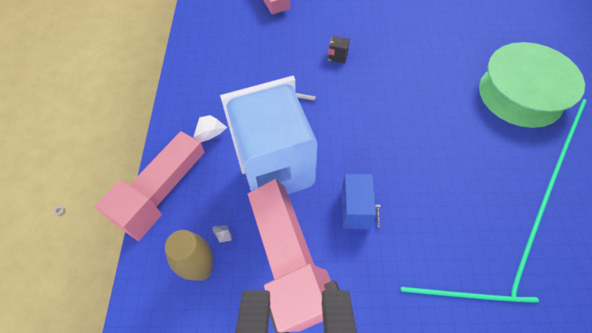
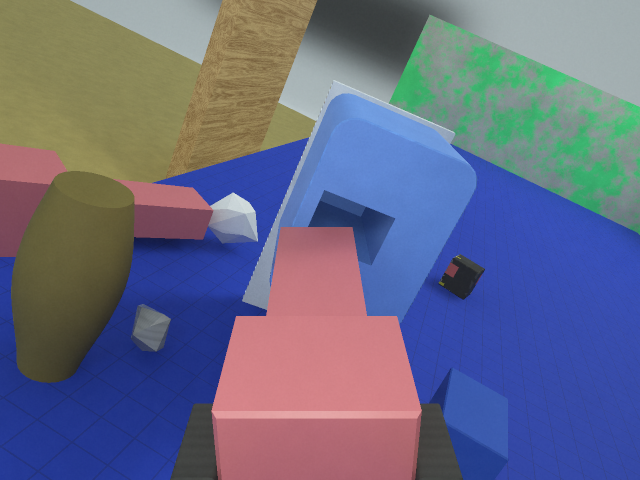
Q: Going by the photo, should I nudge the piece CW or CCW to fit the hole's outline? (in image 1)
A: Nudge it 23° CW.
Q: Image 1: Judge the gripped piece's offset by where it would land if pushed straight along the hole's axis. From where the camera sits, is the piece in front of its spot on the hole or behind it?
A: behind
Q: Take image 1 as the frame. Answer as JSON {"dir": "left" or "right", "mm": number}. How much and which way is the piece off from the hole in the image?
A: {"dir": "left", "mm": 10.0}
